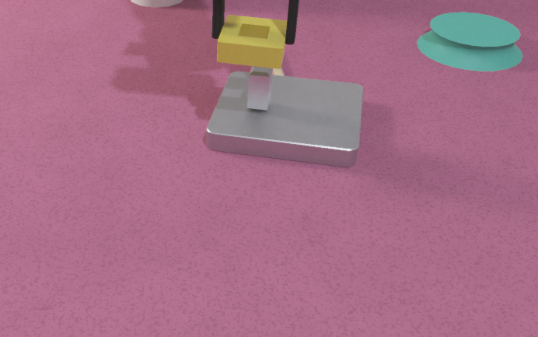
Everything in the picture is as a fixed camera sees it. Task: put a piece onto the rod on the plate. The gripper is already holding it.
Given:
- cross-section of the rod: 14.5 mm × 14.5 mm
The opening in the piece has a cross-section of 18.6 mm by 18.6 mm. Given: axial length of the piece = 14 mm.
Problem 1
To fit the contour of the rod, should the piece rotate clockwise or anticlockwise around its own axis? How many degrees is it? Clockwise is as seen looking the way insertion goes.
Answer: 2.3° clockwise
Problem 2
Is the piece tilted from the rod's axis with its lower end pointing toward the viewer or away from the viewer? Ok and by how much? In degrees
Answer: 2.0° away
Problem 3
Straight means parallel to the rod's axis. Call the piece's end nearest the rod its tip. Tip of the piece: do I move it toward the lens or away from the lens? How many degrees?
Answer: Toward the lens, 2.0°
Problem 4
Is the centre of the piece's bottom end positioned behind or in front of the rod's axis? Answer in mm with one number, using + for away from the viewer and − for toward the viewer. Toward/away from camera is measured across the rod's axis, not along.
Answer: -11
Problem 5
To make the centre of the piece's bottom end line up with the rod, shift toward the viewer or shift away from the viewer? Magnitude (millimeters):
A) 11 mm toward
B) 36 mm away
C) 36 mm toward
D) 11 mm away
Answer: D
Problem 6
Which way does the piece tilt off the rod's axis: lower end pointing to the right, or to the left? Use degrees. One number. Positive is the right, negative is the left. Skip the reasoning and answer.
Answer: -1.6
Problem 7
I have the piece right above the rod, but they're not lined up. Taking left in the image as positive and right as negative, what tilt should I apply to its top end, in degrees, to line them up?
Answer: 1.6°
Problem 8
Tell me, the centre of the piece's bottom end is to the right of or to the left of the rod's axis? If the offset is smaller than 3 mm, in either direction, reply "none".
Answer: Left
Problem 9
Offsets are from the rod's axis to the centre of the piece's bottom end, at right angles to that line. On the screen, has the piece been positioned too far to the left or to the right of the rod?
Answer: It has been positioned too far to the left.
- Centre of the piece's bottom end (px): (252, 51)
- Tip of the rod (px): (261, 68)
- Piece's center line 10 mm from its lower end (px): (253, 36)
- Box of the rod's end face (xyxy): [252, 64, 269, 72]
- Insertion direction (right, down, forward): [0.00, 0.77, 0.63]
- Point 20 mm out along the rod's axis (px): (262, 40)
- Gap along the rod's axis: 17 mm
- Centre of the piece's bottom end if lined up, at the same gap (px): (262, 44)
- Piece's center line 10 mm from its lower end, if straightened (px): (253, 36)
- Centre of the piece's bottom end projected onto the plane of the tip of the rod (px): (251, 75)
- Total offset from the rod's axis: 12 mm
